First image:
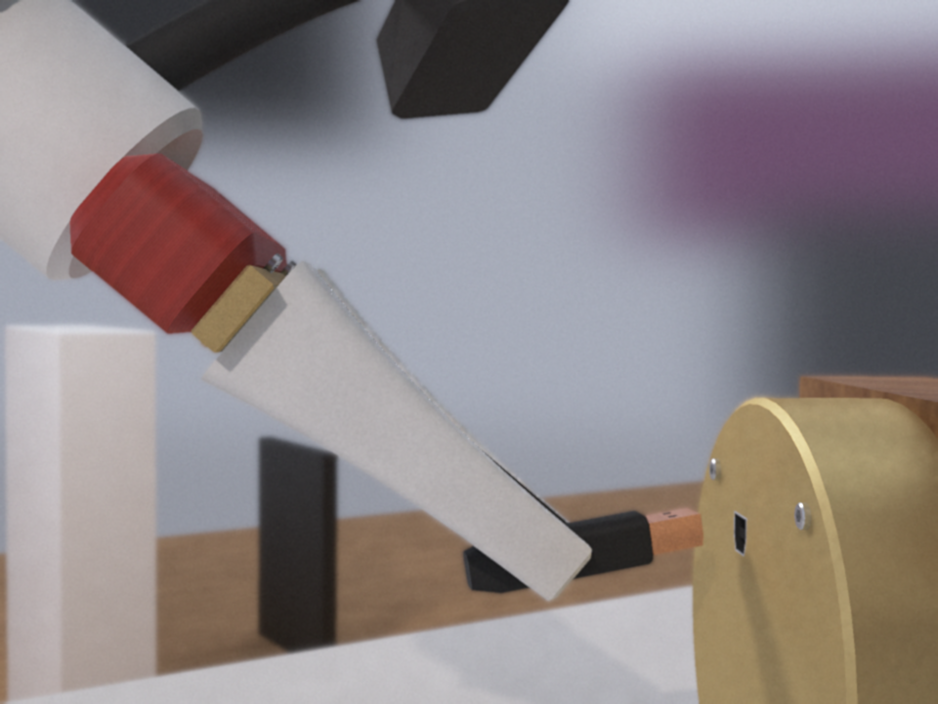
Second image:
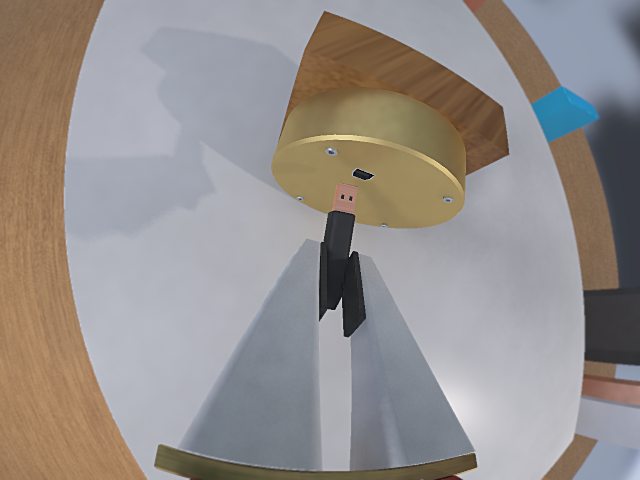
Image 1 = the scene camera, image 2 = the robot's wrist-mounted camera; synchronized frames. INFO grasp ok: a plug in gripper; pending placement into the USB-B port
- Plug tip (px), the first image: [696, 526]
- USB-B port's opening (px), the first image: [740, 533]
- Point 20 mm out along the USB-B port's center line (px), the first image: [647, 534]
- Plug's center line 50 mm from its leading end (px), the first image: [474, 569]
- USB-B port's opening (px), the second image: [362, 174]
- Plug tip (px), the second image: [345, 185]
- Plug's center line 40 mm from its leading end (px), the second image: [330, 280]
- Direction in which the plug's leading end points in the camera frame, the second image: [0.16, -0.99, 0.03]
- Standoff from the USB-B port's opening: 7.8 mm
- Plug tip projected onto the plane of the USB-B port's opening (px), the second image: [349, 169]
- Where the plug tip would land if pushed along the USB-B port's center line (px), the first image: [731, 526]
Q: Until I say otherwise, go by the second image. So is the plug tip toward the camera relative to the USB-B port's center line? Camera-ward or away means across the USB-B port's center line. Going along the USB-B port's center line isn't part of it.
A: Yes
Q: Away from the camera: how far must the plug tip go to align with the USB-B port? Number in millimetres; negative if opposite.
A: +2.2
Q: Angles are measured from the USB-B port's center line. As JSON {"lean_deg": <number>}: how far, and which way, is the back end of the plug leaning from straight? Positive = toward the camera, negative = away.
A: {"lean_deg": -11}
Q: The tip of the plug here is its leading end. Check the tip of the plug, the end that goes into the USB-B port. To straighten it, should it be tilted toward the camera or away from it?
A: Away from it
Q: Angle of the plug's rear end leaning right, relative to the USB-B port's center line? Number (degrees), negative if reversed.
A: +4
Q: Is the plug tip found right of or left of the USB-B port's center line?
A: Left
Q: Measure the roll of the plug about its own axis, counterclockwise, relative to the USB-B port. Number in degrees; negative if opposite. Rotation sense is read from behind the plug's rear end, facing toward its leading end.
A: 0
